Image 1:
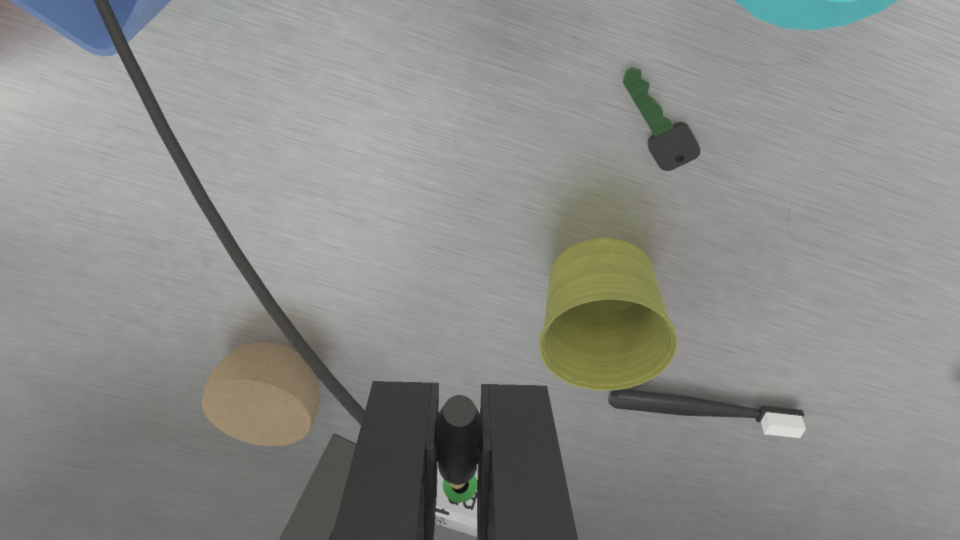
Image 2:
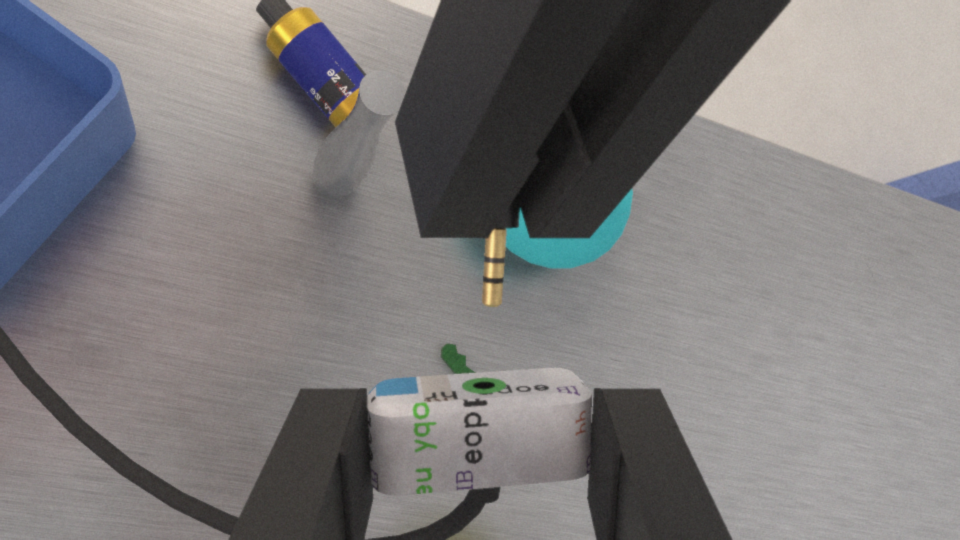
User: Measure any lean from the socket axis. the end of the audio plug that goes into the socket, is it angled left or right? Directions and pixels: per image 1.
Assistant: left

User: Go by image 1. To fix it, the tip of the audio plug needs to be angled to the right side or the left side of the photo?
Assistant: It needs to be angled to the right side.

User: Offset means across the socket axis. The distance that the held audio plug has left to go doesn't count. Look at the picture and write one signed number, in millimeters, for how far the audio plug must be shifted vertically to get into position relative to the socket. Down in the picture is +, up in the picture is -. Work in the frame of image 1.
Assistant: -2.6 mm
